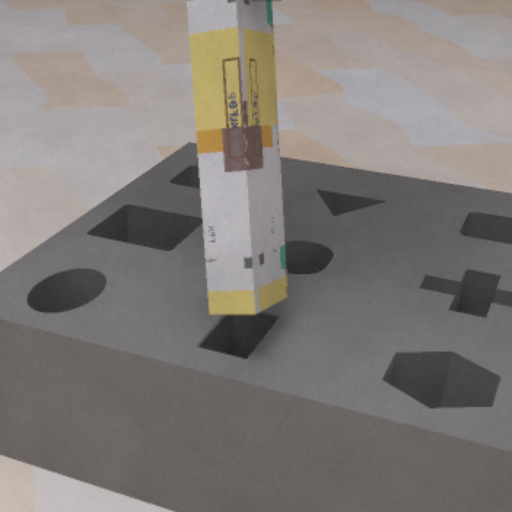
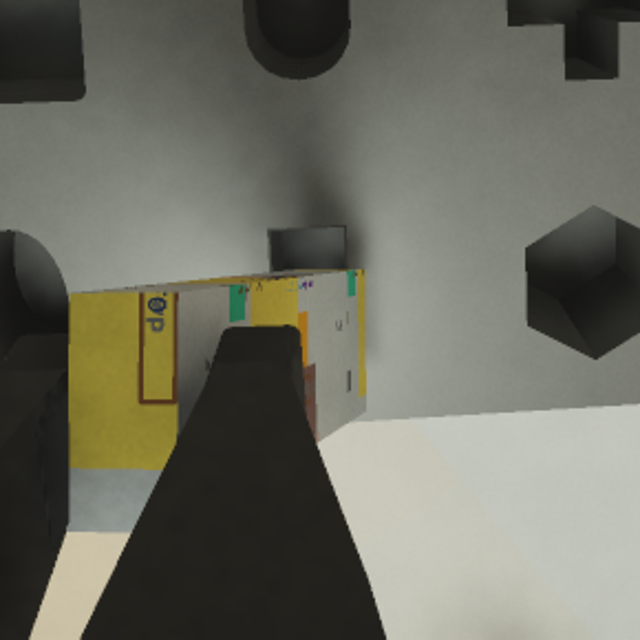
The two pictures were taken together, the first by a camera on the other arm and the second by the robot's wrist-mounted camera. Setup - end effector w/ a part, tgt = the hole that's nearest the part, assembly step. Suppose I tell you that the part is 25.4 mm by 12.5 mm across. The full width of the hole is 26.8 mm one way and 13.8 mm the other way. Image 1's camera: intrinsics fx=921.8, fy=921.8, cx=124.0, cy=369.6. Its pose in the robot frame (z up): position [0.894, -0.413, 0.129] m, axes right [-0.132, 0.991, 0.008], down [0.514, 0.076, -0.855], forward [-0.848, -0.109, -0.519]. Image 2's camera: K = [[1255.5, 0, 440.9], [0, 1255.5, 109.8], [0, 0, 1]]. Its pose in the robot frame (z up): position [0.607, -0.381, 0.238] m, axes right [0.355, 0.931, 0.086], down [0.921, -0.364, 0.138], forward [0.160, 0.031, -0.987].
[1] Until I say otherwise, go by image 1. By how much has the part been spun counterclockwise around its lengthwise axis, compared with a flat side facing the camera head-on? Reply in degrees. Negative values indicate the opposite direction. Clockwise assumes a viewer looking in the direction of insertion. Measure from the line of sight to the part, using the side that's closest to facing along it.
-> -21
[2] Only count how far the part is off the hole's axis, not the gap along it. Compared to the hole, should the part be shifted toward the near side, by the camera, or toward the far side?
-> Toward the far side, 5.7 mm.
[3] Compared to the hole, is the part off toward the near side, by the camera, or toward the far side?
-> Toward the near side, 5.7 mm.
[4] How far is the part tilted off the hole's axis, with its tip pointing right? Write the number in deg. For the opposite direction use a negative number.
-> +8
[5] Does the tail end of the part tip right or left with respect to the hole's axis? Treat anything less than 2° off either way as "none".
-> left
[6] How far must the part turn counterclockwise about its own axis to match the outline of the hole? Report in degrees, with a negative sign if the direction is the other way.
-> +1
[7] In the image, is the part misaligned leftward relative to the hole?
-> No
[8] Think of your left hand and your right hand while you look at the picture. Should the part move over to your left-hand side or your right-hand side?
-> It should move over to the left-hand side.
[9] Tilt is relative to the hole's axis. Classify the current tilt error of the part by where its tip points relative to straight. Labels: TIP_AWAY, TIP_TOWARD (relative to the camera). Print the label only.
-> TIP_TOWARD
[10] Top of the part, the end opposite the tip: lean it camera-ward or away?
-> Camera-ward
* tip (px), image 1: (249, 305)
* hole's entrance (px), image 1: (239, 330)
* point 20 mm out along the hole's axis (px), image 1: (244, 264)
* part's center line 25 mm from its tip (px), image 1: (243, 210)
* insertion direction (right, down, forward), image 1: [-0.01, 0.85, 0.52]
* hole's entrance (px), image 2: (310, 298)
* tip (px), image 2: (331, 339)
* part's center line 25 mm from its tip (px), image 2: (294, 352)
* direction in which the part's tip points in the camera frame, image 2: [0.16, 0.10, 0.98]
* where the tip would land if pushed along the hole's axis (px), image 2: (331, 321)
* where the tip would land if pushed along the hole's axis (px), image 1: (246, 341)
